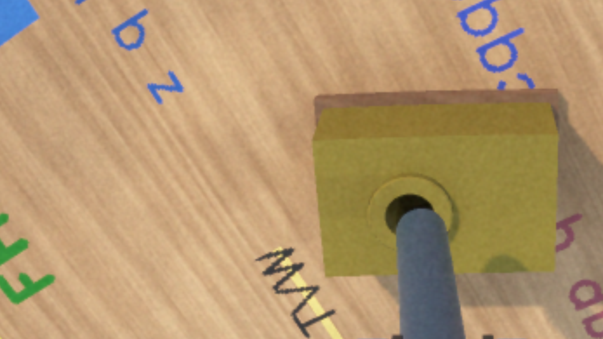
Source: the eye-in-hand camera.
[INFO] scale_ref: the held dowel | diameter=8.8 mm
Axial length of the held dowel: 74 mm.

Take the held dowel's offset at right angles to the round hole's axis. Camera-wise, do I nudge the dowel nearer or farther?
farther
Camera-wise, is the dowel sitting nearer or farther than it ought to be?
nearer
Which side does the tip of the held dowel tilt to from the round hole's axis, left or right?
Left
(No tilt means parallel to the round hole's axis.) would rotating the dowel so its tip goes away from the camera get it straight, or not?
no
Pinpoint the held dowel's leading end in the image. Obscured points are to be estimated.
[421, 231]
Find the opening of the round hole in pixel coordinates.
[410, 216]
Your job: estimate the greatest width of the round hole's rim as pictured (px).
51 px
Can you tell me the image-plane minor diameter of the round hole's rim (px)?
45 px
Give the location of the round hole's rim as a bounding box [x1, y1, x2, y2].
[385, 194, 435, 239]
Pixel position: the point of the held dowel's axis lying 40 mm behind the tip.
[431, 327]
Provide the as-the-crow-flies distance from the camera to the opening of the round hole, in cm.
19.8 cm
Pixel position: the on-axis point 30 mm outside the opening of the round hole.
[403, 292]
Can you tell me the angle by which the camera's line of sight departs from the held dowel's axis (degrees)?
19°
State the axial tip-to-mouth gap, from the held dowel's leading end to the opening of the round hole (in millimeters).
20 mm
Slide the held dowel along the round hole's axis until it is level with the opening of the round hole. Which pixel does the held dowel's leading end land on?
[424, 186]
